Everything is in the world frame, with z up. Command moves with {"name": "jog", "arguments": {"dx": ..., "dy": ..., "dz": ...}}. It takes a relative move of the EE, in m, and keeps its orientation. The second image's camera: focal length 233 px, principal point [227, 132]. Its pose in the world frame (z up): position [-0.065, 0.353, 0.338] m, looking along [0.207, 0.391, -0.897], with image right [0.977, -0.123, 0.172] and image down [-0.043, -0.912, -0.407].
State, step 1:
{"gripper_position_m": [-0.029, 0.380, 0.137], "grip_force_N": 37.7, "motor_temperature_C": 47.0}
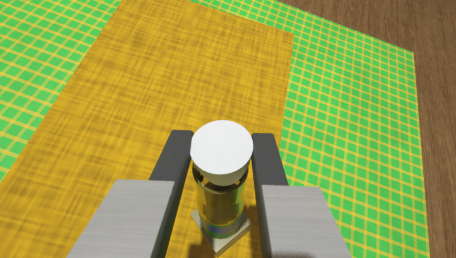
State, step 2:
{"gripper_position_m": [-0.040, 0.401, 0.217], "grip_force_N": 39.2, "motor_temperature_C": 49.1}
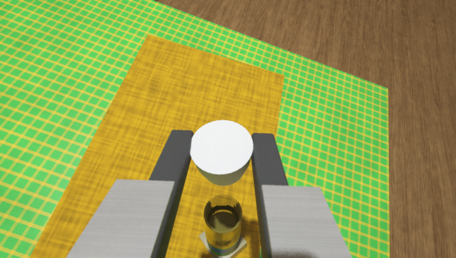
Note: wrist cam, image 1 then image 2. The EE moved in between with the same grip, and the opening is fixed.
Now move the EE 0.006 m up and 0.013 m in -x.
{"name": "jog", "arguments": {"dx": -0.013, "dy": 0.000, "dz": 0.006}}

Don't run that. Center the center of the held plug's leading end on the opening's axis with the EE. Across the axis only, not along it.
{"name": "jog", "arguments": {"dx": 0.000, "dy": -0.001, "dz": 0.000}}

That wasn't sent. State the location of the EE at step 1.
[-0.029, 0.380, 0.137]

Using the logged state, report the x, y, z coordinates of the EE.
[-0.040, 0.401, 0.217]
